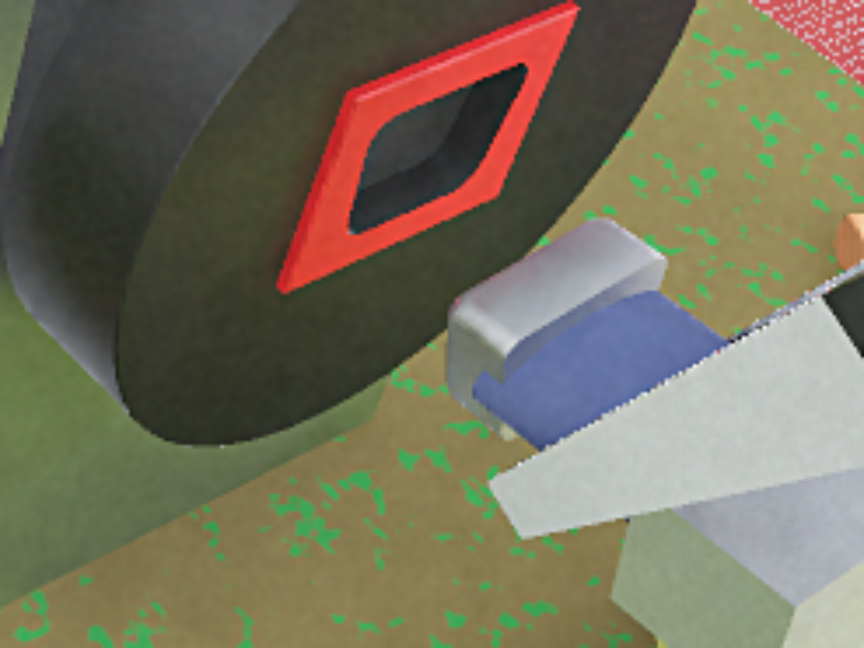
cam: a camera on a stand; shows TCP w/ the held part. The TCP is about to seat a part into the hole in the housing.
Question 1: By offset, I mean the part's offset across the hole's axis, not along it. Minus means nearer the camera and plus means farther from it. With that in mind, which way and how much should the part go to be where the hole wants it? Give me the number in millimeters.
+11 mm
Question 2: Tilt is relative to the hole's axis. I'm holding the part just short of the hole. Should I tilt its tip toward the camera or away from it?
Toward the camera.
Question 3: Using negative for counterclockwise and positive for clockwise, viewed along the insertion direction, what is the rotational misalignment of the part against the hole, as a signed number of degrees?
-10°
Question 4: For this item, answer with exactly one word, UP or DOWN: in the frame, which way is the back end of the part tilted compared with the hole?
UP
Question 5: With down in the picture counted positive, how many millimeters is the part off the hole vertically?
8 mm
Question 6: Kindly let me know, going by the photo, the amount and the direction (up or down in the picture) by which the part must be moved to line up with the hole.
Up, 8 mm
